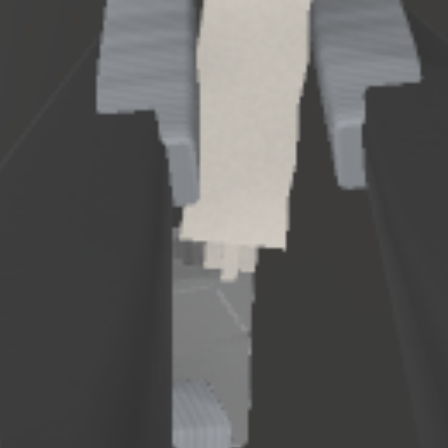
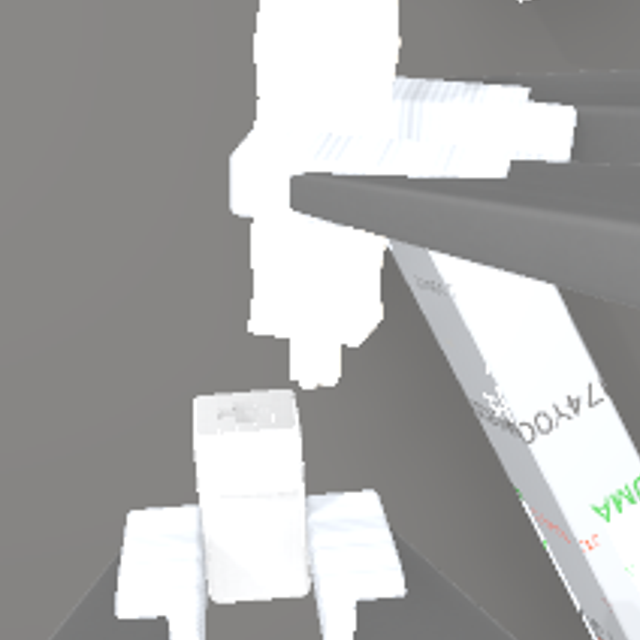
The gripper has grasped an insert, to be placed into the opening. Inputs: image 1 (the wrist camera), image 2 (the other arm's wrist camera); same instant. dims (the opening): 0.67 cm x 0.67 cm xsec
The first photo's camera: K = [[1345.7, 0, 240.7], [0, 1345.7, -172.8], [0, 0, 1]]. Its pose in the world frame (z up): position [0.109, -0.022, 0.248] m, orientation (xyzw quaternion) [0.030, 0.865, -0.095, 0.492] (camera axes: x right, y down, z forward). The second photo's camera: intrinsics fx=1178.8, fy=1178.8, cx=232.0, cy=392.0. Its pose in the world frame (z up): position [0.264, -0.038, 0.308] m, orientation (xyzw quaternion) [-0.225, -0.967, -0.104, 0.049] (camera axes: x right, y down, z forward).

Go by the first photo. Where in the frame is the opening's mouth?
(186, 251)
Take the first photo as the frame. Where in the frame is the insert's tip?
(229, 266)
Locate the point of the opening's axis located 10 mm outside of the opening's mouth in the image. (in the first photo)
(188, 173)
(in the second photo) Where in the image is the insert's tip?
(314, 380)
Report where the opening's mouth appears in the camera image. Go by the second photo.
(244, 411)
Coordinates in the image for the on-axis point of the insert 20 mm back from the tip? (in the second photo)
(320, 223)
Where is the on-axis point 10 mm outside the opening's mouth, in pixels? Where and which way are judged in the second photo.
(238, 336)
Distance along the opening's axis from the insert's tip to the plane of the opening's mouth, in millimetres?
2 mm
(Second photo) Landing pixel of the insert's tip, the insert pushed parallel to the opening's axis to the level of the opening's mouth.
(315, 398)
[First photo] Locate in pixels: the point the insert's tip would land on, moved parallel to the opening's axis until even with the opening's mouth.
(228, 285)
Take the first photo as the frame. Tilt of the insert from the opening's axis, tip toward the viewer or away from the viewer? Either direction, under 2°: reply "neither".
away
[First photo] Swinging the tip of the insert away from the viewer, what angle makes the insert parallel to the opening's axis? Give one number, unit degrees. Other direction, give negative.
-5
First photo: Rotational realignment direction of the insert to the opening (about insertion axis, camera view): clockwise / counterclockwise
counterclockwise
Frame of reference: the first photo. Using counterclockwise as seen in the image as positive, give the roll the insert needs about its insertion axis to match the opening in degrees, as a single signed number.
22
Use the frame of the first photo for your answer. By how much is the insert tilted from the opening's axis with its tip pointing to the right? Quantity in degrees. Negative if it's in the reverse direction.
-4
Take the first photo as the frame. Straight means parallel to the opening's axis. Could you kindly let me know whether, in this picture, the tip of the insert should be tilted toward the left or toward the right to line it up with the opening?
The tip should be tilted toward the right.
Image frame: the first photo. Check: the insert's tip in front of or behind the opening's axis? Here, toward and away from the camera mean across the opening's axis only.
in front
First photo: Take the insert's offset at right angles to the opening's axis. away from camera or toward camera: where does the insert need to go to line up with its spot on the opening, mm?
away from camera, 8 mm
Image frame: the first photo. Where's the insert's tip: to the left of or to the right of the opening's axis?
right
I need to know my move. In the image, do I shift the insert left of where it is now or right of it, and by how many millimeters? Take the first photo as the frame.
Left of it, 5 mm
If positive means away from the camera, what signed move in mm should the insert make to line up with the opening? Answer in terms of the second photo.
-3 mm
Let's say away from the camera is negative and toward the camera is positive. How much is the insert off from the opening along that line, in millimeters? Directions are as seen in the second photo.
-3 mm
